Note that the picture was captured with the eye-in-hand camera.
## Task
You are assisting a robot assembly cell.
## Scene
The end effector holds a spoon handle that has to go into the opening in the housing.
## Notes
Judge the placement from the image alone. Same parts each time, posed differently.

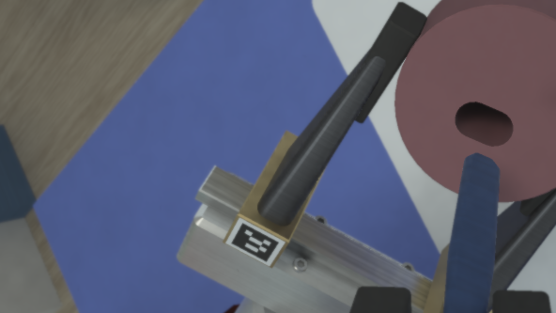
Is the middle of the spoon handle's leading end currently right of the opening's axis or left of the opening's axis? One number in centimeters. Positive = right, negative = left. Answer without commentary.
0.1
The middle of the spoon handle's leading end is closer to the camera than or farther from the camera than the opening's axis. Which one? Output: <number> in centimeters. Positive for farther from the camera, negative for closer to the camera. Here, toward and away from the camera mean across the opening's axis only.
0.2
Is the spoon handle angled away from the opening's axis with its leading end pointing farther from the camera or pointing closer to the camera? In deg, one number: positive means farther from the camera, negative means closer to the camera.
0
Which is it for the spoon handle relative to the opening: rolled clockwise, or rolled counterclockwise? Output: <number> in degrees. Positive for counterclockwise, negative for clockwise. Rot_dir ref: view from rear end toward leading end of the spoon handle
0
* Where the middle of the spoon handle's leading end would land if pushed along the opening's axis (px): (485, 131)
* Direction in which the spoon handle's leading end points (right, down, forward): [0.15, -0.34, 0.93]
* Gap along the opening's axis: 1.7 cm

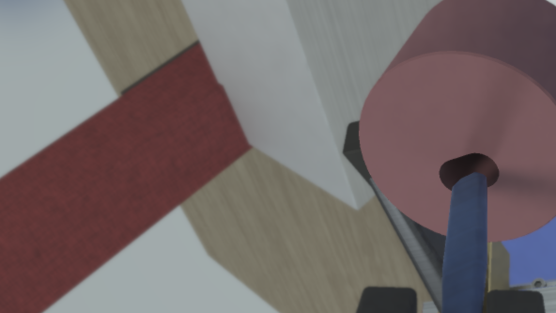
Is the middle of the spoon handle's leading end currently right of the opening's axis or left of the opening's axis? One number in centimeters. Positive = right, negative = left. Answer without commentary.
0.1
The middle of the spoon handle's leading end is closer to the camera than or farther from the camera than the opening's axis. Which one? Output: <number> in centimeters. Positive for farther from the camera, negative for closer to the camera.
0.0
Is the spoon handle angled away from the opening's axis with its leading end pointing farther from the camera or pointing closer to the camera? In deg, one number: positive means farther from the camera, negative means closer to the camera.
19
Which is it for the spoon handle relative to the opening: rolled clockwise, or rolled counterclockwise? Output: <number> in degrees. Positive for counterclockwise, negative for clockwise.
1
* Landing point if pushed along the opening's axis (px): (471, 175)
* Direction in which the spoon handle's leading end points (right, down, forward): [0.11, -0.26, 0.96]
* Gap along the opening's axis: 0.1 cm

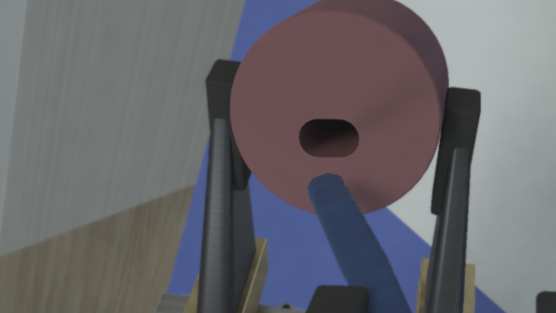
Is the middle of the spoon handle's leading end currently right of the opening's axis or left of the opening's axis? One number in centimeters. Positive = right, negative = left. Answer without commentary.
0.0
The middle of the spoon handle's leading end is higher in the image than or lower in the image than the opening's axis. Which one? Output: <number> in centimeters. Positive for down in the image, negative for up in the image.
0.6
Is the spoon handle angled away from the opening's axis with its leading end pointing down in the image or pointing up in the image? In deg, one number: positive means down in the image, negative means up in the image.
0
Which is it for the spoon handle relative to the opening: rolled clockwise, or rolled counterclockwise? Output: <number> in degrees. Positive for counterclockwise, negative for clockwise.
14
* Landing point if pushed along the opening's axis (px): (331, 163)
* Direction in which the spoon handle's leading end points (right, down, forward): [-0.26, -0.26, 0.93]
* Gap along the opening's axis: 1.1 cm

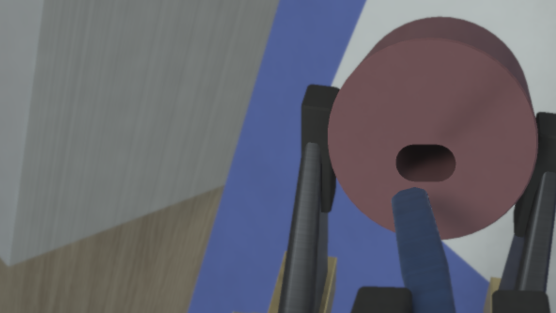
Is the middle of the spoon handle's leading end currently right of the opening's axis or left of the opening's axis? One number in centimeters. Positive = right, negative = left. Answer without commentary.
-0.2
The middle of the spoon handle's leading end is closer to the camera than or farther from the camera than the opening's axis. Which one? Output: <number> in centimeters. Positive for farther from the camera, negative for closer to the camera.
0.4
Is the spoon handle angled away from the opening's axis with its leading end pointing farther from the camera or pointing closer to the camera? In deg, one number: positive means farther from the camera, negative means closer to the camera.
5
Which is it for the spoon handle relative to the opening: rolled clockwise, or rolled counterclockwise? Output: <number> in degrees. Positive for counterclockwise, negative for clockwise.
13
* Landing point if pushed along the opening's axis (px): (412, 175)
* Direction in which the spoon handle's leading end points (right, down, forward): [-0.05, -0.20, 0.98]
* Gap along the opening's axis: 1.1 cm

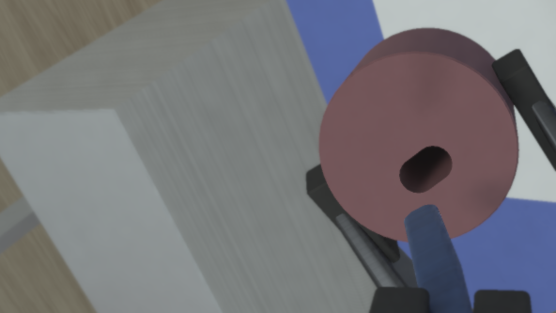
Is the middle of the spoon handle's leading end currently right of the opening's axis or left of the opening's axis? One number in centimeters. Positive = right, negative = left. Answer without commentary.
0.1
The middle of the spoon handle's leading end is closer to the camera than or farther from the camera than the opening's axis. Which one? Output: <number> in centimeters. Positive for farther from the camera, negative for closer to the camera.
0.3
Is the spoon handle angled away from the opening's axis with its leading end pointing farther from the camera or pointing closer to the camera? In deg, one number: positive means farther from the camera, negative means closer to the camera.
10
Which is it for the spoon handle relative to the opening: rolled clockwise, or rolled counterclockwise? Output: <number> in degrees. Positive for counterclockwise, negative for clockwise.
-13
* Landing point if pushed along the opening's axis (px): (426, 182)
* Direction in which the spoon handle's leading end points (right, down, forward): [-0.05, -0.12, 0.99]
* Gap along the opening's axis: 1.9 cm

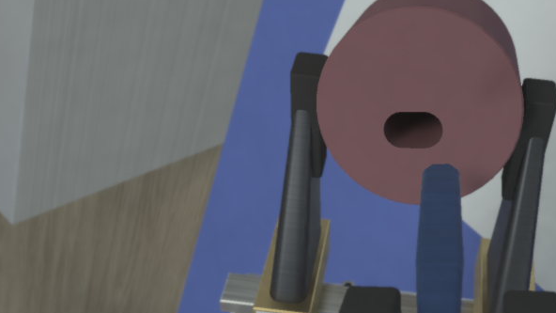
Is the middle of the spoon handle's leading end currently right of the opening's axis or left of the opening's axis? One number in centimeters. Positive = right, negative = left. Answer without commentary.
0.8
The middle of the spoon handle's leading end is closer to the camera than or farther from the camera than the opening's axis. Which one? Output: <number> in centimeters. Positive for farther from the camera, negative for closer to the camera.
0.2
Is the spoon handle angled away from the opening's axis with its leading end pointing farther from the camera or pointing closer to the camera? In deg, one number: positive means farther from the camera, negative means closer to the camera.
1
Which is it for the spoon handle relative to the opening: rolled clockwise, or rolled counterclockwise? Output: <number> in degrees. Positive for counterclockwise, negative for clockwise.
0
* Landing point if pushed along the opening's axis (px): (444, 143)
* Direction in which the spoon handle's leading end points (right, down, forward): [0.06, -0.30, 0.95]
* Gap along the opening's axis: 1.5 cm

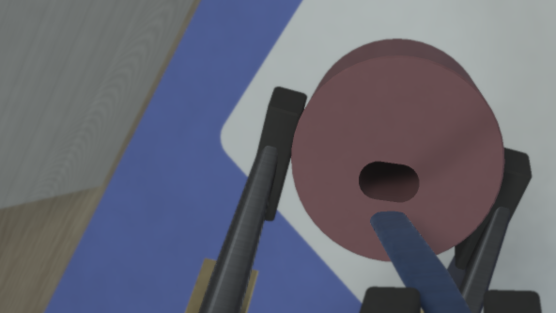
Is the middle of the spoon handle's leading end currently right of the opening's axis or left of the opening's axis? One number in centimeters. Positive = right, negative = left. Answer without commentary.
-0.1
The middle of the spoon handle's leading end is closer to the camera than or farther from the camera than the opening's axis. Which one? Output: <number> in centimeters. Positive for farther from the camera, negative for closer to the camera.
0.5
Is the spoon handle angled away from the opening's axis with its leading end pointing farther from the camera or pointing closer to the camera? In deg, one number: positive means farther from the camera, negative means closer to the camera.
5
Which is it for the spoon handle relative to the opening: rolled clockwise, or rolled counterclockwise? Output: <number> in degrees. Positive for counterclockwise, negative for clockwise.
10
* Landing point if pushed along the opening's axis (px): (385, 203)
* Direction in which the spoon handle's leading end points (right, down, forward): [-0.17, -0.11, 0.98]
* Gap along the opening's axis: 0.8 cm

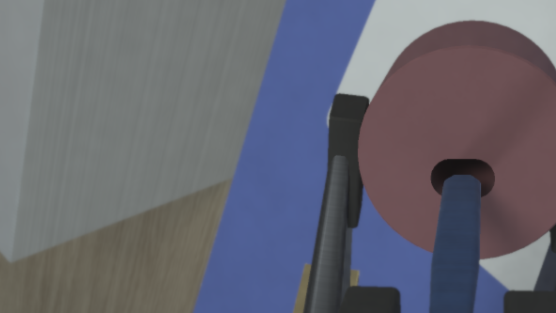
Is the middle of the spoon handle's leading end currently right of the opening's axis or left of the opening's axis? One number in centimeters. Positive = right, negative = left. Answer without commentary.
0.0
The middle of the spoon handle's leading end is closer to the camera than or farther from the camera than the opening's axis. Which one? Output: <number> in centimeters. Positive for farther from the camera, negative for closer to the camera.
0.0
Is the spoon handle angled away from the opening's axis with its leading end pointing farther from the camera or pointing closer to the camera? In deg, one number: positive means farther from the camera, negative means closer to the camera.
0
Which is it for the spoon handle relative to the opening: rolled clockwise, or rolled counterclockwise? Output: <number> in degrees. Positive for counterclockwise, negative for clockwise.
0
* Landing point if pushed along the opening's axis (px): (462, 178)
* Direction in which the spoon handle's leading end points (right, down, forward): [0.11, -0.26, 0.96]
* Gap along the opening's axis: 0.0 cm
